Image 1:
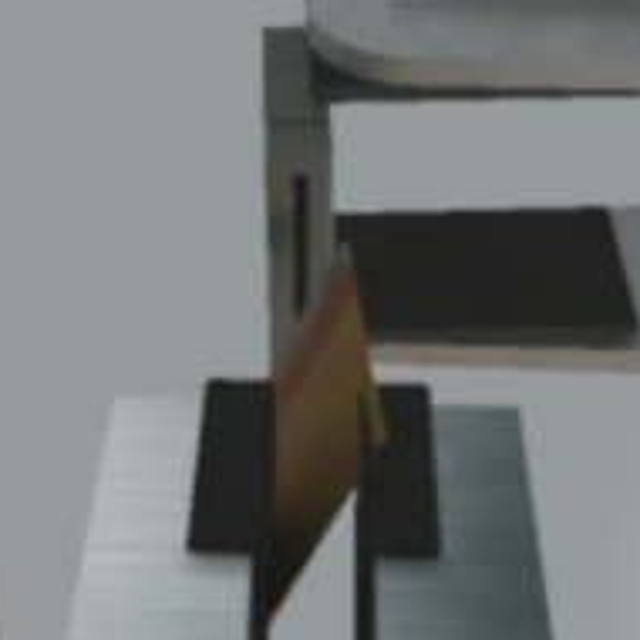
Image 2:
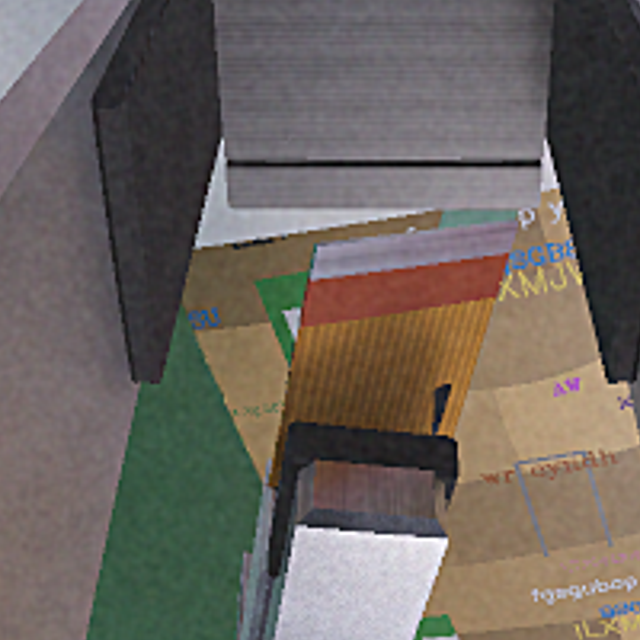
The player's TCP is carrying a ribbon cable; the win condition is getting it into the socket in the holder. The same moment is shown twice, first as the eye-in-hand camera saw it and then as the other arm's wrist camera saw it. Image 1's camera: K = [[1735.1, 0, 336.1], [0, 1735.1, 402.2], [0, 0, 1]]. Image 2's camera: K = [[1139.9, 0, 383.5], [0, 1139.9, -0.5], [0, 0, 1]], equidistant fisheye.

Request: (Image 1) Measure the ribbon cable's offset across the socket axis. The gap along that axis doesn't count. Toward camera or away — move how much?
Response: 3.8 mm toward the camera.
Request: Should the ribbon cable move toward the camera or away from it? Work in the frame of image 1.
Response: toward
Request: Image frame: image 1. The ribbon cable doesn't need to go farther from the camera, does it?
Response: No, it doesn't.
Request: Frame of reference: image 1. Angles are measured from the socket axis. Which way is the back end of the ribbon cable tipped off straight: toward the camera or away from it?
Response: The back end is tipped toward the camera.
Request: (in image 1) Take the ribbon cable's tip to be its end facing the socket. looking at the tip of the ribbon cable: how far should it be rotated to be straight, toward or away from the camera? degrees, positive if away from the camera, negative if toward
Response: -11°
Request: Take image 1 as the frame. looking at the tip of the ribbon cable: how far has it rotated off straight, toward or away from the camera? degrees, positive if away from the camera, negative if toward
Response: +11°
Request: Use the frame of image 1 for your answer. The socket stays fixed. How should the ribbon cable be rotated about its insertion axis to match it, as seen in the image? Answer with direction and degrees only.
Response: counterclockwise 27 degrees
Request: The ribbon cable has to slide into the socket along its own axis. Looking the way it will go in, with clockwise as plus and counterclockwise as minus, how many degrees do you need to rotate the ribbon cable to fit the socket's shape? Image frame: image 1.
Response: -27°
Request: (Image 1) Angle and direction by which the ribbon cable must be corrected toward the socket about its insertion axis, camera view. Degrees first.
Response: 27° counterclockwise
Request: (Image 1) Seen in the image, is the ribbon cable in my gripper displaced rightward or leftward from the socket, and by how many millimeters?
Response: Leftward, 1.3 mm
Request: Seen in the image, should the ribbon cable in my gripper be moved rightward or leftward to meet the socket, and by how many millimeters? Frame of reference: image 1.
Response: Rightward, 1.3 mm
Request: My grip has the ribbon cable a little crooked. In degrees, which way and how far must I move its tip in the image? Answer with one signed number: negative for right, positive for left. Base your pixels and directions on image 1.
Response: -3°
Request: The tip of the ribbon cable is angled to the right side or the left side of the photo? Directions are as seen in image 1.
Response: It is angled to the left side.
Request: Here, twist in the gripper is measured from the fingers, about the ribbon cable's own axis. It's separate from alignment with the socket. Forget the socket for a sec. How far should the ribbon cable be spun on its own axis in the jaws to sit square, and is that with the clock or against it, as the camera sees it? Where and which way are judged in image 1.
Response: 26 degrees against the clock
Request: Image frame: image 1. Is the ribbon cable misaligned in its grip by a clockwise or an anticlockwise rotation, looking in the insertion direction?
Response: Clockwise
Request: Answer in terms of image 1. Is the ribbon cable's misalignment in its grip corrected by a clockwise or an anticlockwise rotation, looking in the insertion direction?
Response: Anticlockwise
